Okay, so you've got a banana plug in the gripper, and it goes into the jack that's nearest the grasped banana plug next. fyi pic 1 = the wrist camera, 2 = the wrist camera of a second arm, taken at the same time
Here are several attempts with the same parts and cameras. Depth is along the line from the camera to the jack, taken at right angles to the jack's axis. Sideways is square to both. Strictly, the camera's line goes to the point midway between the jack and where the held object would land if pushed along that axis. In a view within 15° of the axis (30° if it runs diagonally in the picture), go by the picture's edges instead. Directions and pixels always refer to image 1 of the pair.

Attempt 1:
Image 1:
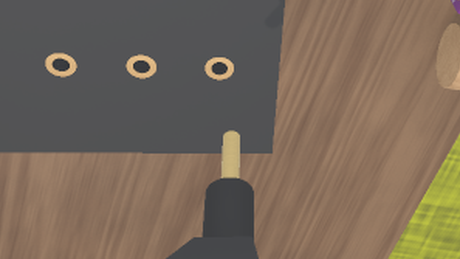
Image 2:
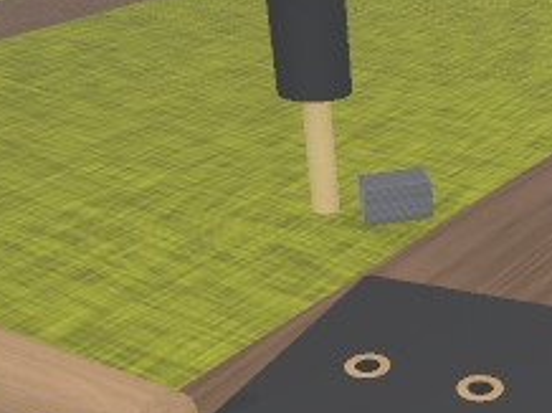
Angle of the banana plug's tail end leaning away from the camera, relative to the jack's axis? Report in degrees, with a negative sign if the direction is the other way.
0
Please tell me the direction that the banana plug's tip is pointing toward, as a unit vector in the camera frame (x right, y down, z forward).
[-0.10, -0.58, 0.81]
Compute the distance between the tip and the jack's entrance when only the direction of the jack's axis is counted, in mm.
27.8

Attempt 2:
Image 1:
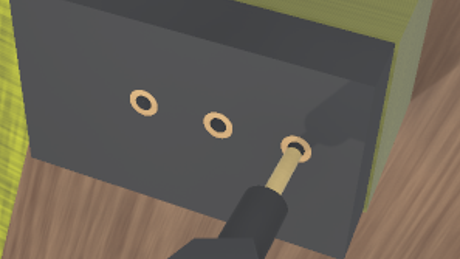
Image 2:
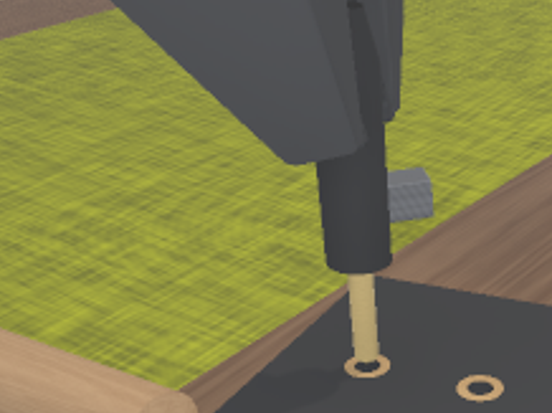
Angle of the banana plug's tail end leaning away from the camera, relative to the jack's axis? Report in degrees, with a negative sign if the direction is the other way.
0
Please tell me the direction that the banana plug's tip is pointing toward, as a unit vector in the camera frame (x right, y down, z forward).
[0.29, -0.47, 0.83]
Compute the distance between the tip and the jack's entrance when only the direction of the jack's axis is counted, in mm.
1.4
